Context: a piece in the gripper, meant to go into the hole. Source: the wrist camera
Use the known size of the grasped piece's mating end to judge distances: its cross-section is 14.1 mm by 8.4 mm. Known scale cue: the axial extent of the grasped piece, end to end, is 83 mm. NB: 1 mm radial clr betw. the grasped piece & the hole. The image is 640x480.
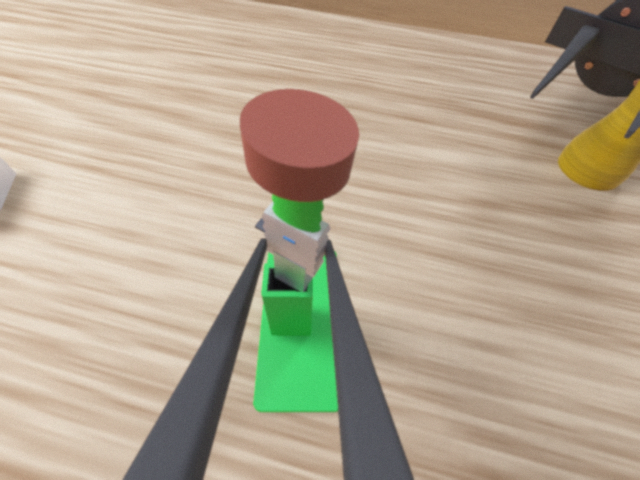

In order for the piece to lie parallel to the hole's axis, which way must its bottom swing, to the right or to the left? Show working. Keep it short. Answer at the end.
Bottom at (294, 277)
50 mm back along its center line: (296, 210)
If it were straight, that would be at (289, 202)
The difference has a component of 5.9 px to the right
At about 3.21 px/mm, that's 5.9 / 3.21 = 1.8 mm
Its top leans asin(1.8 / 50) = 2° that way, so its bottom points to the left
=> Right
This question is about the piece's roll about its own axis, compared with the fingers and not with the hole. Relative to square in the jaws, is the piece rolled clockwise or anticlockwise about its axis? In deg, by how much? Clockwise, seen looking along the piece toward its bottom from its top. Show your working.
Across its bottom, its midline runs from (281, 270) to (307, 285)
Square in the fingers, that would run from (278, 277) to (309, 278)
So it's rolled about 30° clockwise
=> Clockwise, 30°
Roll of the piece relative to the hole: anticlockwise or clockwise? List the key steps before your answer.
Across its bottom, its midline runs from (281, 270) to (307, 285)
Matched to the hole, that would run from (278, 277) to (309, 278)
So it's rolled about 30° clockwise
=> Clockwise
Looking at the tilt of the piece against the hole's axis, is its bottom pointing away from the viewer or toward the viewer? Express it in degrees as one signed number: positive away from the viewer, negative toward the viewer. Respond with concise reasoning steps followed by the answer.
If it were straight, the piece would be seen about 28° from end-on
It's seen about 24° from end-on
Its top leans 28 - 24 = 4° toward the viewer, so its bottom points away from the viewer
=> 4
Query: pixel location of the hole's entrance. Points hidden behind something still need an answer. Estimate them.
(287, 279)
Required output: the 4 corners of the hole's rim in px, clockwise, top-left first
(270, 268), (306, 269), (305, 290), (268, 289)
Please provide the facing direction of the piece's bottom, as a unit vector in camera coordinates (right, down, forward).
[-0.08, 0.51, 0.86]
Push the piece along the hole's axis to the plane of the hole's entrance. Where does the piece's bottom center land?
(294, 279)
